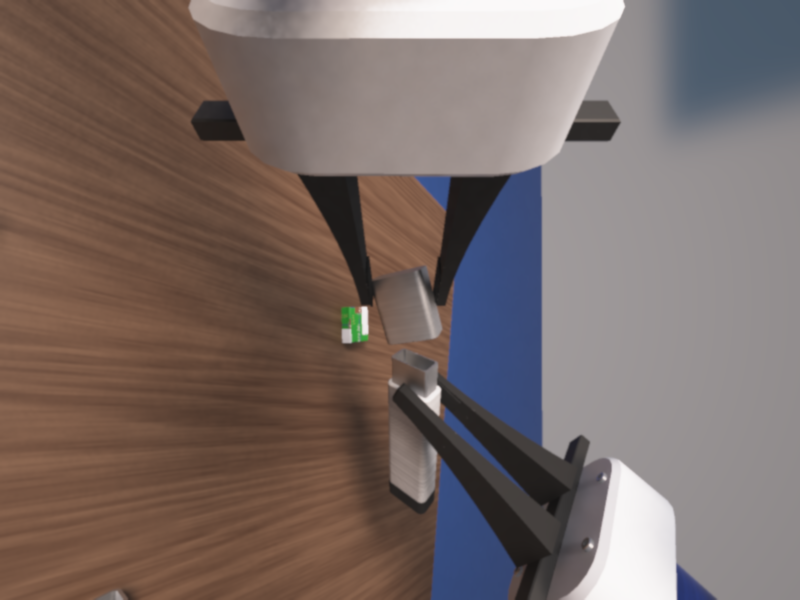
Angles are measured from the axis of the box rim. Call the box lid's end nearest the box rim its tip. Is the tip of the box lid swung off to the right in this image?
Yes.

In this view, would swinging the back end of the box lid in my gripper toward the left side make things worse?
Yes

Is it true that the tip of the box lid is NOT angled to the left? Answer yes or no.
yes

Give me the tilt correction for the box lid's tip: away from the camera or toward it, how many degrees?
Away from the camera, 11°
